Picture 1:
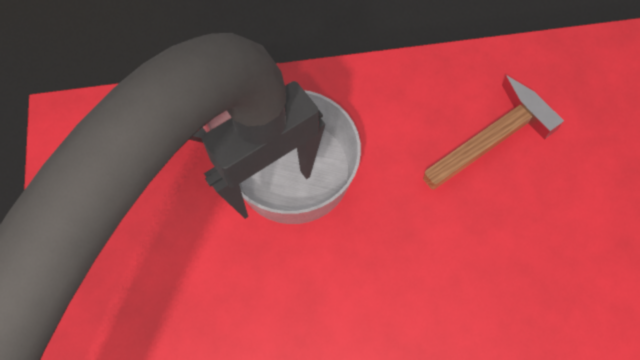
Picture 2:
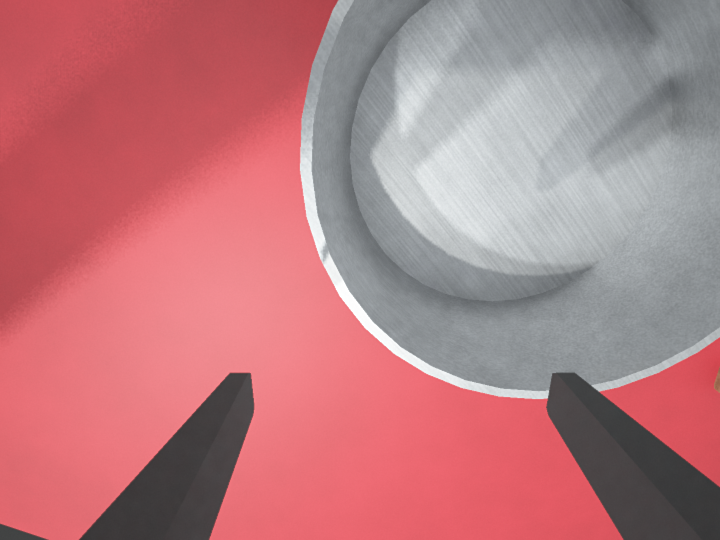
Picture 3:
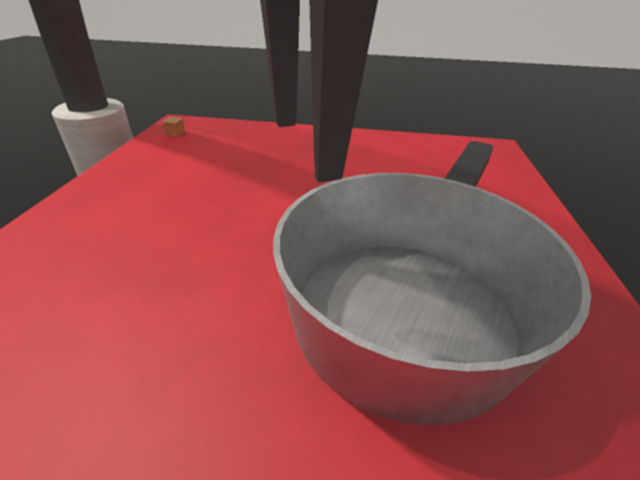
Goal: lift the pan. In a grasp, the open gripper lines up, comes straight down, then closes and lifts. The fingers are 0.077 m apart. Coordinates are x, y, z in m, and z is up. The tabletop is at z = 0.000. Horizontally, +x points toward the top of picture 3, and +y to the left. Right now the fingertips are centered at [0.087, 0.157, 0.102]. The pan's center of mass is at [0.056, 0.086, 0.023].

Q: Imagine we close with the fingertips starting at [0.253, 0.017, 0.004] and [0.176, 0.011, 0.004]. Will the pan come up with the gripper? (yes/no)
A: no
